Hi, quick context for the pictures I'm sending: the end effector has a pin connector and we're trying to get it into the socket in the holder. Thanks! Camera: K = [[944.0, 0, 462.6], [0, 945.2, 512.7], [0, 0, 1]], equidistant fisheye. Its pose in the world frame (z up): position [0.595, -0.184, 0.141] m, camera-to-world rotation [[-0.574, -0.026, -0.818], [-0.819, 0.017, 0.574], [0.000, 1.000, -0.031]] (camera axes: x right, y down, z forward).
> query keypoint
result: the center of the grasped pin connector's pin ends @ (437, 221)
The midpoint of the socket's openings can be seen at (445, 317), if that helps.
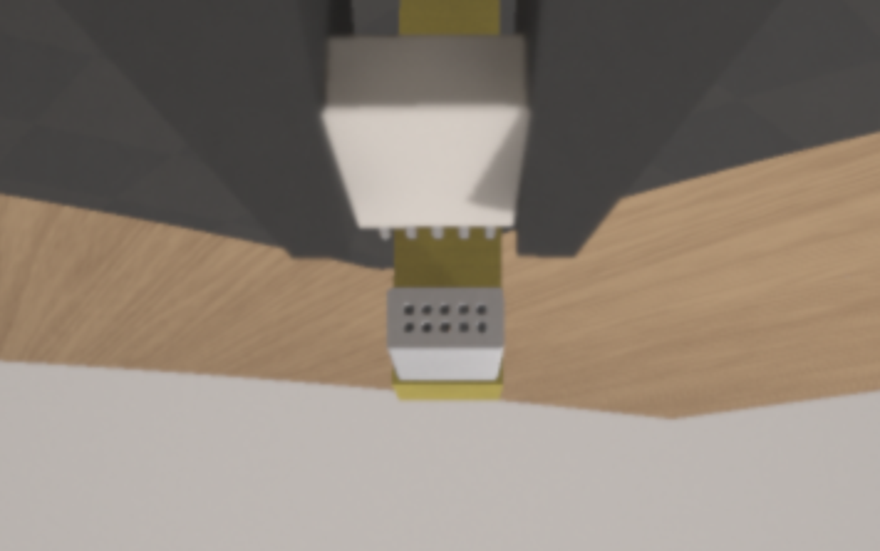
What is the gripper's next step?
It's lined up and straight, so push it straight in.
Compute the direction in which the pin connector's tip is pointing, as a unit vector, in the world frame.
[-0.82, 0.57, 0.00]
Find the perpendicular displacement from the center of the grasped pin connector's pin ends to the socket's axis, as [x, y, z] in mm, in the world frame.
[0.0, -0.1, 0.2]
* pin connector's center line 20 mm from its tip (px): (431, 138)
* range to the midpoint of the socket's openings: 13.2 cm
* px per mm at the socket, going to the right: 7.2
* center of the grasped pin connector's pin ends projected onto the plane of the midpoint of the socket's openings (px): (444, 316)
